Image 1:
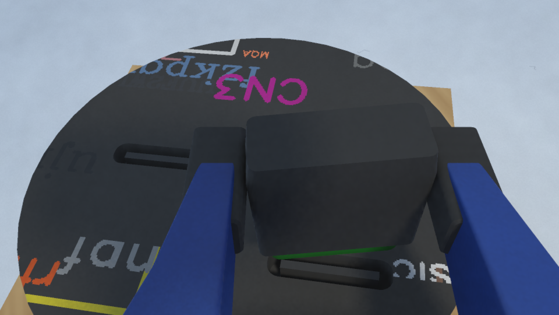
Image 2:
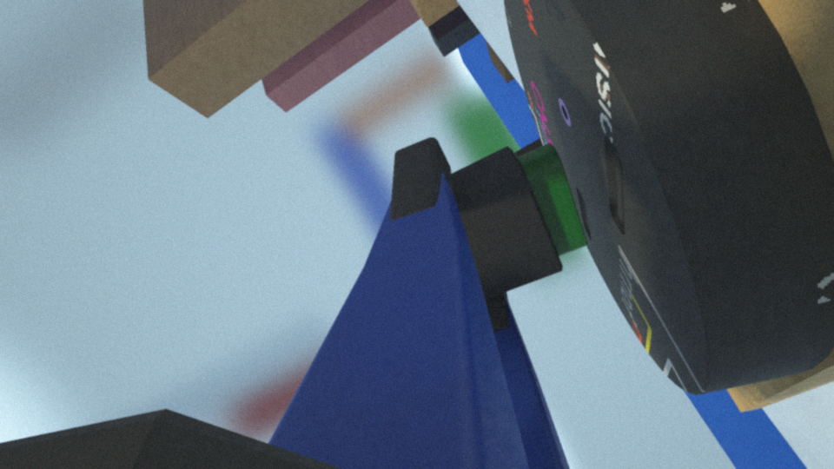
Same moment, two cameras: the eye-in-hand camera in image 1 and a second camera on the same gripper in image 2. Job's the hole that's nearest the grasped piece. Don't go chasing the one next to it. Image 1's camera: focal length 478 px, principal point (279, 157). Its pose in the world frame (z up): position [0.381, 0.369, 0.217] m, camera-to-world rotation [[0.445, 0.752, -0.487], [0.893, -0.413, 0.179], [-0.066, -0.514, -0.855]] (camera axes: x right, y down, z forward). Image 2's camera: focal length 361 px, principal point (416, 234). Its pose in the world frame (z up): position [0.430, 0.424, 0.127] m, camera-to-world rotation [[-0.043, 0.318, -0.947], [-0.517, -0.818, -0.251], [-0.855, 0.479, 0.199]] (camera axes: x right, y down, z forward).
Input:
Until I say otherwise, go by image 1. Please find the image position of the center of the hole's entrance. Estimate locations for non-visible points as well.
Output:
(329, 268)
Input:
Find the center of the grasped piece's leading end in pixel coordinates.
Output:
(332, 241)
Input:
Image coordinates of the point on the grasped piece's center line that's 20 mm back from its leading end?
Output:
(335, 194)
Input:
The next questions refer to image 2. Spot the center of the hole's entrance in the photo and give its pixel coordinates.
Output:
(615, 191)
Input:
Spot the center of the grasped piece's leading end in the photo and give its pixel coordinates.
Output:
(570, 197)
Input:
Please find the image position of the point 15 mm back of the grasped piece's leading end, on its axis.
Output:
(508, 224)
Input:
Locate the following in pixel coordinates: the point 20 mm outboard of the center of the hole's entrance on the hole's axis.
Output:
(526, 225)
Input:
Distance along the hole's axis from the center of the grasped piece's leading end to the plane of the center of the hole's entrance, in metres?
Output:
0.0088 m
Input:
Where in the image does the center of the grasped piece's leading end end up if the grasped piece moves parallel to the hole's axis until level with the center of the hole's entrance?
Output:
(609, 182)
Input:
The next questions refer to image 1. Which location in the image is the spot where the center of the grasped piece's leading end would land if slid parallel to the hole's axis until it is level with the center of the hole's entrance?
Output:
(330, 258)
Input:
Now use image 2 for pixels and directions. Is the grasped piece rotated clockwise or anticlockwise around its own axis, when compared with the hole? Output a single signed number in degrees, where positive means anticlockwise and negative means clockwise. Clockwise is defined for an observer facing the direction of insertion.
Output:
13
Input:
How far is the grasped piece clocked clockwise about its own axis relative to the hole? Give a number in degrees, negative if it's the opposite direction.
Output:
-13
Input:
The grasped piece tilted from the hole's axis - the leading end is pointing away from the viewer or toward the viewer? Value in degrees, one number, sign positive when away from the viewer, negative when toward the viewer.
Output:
1
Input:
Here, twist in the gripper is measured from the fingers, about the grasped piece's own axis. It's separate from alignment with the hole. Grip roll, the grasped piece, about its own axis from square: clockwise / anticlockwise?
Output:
anticlockwise
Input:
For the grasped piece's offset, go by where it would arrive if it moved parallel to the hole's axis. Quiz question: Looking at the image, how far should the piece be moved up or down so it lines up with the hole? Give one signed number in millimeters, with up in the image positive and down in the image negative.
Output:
-2.3 mm
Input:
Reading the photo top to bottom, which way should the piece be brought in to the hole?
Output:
Toward the bottom
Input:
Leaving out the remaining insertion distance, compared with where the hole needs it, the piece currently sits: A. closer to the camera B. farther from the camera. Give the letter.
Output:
B
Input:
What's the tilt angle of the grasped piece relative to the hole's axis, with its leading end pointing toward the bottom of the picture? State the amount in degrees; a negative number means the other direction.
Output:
-2
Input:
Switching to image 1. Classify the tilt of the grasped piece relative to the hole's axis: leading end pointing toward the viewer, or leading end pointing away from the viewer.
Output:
away
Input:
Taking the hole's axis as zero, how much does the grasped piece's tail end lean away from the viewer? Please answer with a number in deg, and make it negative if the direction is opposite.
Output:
-2
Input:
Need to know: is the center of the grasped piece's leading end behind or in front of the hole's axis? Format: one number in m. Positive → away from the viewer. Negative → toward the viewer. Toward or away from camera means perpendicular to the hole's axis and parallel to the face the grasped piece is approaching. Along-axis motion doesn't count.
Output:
0.0027
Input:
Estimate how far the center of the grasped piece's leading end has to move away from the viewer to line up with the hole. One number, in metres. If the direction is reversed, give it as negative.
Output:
-0.0027
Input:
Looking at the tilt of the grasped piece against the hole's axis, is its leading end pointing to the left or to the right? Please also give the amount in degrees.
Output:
1 deg right
